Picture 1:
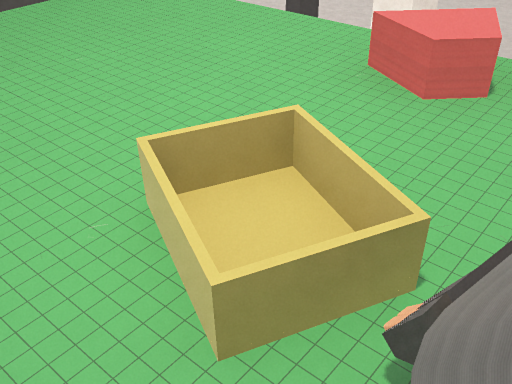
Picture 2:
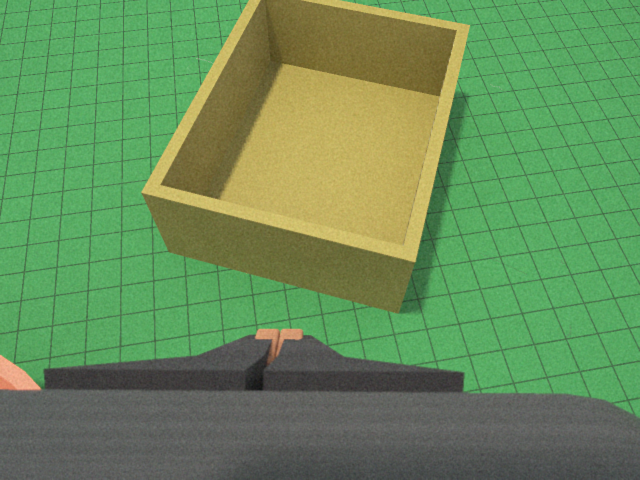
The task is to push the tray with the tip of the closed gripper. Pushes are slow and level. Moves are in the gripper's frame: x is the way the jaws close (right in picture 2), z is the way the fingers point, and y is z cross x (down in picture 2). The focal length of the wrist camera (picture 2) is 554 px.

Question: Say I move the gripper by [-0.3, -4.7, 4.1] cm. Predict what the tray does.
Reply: It slides, and turns clockwise by about 10° (seen from above).

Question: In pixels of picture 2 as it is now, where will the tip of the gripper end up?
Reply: [278, 162]

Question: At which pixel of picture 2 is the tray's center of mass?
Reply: [322, 145]

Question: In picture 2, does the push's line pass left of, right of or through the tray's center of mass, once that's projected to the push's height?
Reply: Left of it

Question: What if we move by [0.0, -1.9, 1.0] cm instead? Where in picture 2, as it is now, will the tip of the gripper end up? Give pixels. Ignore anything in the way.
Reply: [282, 269]
